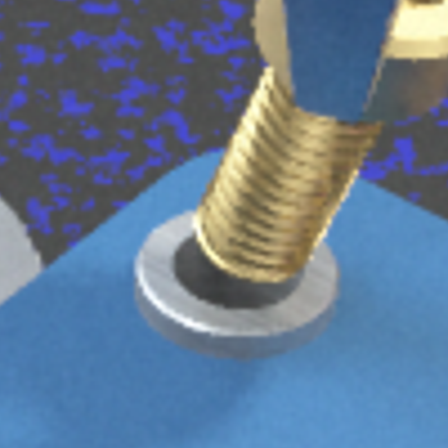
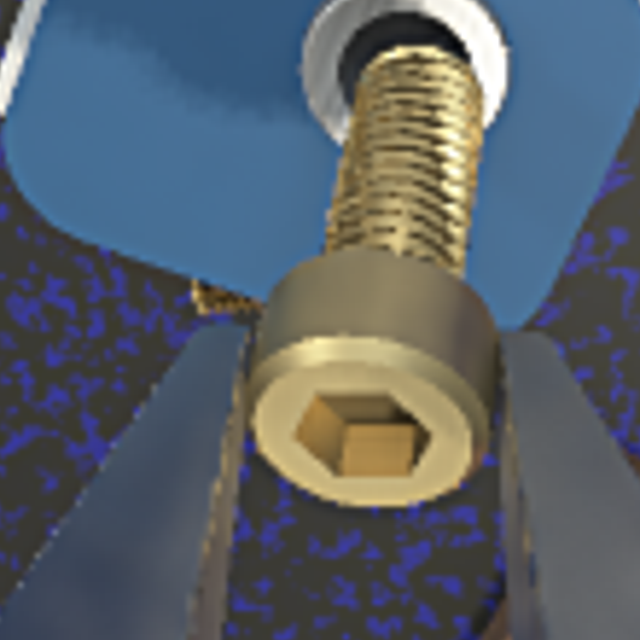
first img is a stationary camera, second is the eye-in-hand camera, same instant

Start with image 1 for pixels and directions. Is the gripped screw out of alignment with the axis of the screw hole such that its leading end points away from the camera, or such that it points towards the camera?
away
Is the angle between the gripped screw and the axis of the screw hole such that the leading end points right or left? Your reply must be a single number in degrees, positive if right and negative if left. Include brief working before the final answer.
Leading end at (251, 235)
10 mm back along its center line: (285, 171)
If it were straight, that would be at (261, 153)
The difference has a component of 26.4 px right
At about 10.89 px/mm, that's 26.4 / 10.89 = 2.4 mm
Its tail end leans asin(2.4 / 10) = 14° that way, so its leading end points left
Answer: -14
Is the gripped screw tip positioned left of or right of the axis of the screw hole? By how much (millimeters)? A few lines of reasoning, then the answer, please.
Leading end at (251, 235), screw hole at (238, 266)
Gap along the axis ≈ 2.9 mm
Pushed straight in, it lands at (248, 258)
Its miss has a component of 9.6 px right
Scale that way ≈ 10.55 px/mm
Offset = 9.6 / 10.55 = 0.9 mm
Answer: 0.9 mm right
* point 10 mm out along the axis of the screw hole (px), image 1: (247, 185)
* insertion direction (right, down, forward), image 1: [0.05, 0.70, 0.71]
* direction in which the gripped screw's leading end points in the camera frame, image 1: [-0.15, 0.52, 0.84]
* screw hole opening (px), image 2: (405, 73)
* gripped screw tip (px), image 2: (422, 93)
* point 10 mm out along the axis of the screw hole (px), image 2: (405, 121)
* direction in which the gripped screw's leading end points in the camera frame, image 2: [0.12, -0.56, 0.82]
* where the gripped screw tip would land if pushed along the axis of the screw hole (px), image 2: (421, 80)
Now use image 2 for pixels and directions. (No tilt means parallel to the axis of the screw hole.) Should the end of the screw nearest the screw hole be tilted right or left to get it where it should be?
left
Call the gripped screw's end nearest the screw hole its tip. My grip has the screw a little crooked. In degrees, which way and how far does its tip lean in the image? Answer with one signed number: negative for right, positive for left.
-7°
